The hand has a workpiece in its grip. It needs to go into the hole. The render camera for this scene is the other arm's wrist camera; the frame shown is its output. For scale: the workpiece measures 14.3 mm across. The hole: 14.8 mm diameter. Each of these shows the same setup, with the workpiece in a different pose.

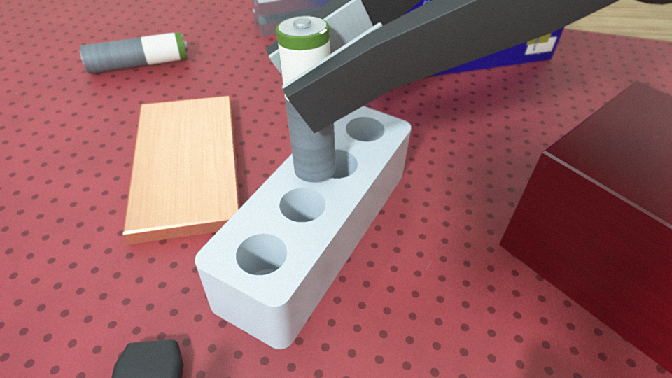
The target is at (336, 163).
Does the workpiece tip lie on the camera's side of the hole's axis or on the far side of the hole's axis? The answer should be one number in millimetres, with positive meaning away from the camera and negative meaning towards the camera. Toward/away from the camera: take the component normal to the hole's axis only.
-4
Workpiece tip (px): (315, 169)

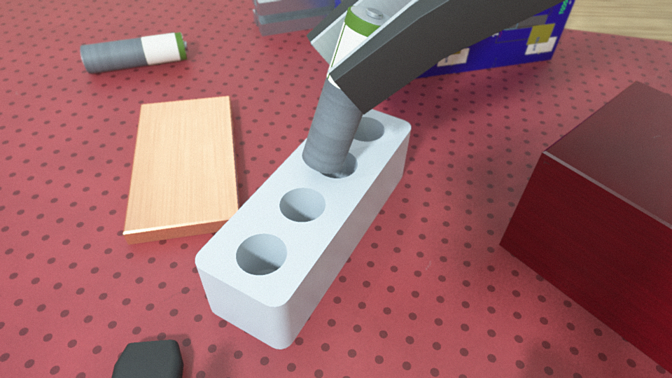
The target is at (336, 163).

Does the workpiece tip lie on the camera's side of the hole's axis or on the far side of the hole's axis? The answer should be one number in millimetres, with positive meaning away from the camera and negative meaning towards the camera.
-4
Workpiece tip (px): (322, 161)

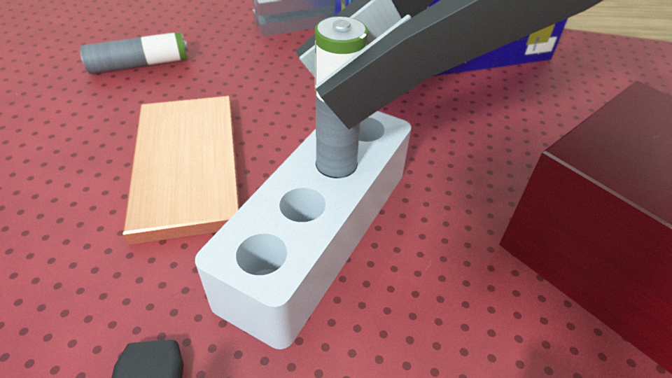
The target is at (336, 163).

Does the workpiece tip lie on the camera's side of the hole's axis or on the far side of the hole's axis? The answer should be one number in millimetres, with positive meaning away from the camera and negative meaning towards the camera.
0
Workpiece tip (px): (336, 163)

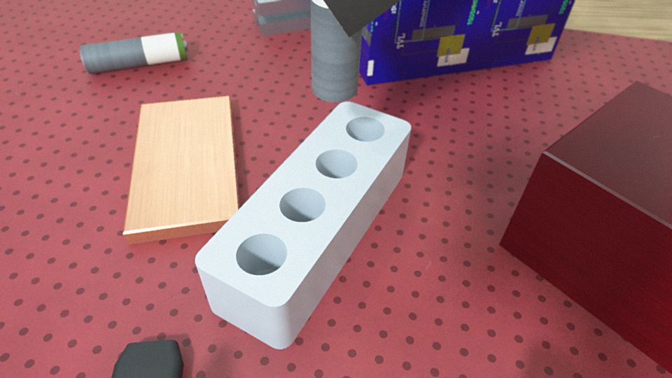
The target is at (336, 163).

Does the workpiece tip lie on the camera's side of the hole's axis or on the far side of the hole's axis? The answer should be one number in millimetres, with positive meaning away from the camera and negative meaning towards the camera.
4
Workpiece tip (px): (334, 88)

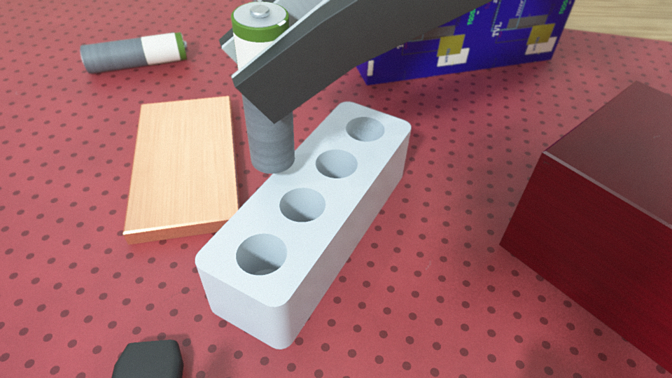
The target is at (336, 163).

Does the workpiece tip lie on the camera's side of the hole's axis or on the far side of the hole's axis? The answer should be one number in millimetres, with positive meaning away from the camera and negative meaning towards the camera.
-4
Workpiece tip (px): (273, 159)

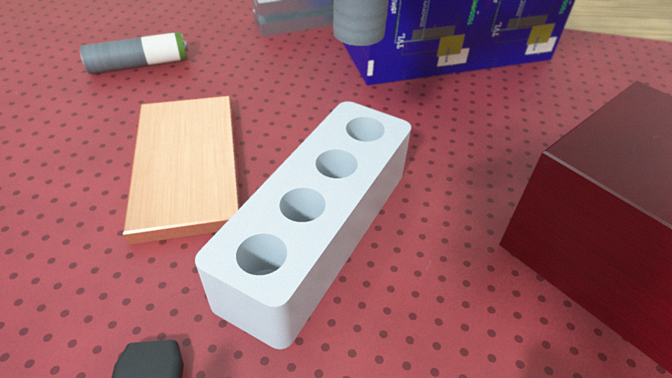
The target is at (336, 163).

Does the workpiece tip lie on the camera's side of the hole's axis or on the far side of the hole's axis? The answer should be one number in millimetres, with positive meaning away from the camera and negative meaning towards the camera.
3
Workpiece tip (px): (358, 33)

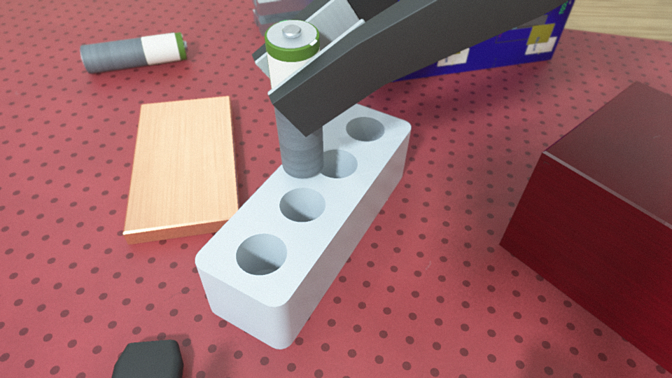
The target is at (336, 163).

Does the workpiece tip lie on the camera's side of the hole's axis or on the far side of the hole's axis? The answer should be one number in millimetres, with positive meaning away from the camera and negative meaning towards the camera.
-2
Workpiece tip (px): (303, 163)

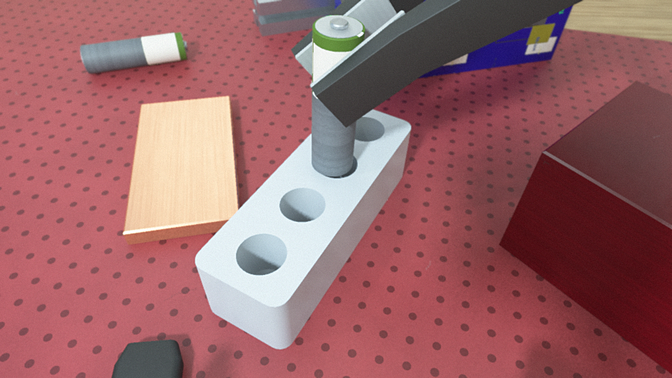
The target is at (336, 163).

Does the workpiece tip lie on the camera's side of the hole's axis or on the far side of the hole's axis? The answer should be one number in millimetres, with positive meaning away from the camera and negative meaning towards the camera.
0
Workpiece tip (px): (332, 162)
